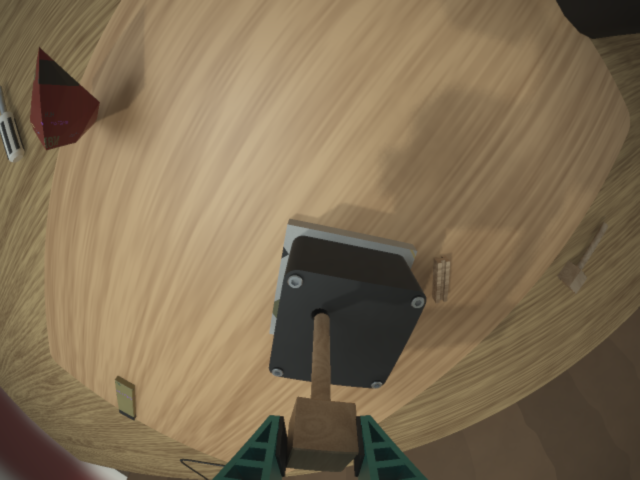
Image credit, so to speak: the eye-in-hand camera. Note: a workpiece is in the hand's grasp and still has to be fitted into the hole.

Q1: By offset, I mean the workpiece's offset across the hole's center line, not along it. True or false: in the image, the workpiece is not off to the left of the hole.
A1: True
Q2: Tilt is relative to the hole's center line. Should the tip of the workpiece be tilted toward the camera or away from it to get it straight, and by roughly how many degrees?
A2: Away from the camera, 3°
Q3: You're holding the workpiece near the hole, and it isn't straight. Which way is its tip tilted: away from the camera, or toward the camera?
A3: toward
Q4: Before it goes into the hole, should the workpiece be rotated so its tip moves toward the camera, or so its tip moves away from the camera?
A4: It should be rotated so its tip moves away from the camera.
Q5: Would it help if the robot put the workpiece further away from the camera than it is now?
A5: Yes
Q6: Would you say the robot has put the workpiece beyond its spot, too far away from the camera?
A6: No
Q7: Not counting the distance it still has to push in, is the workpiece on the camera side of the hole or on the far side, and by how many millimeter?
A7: On the camera side, 3 mm.
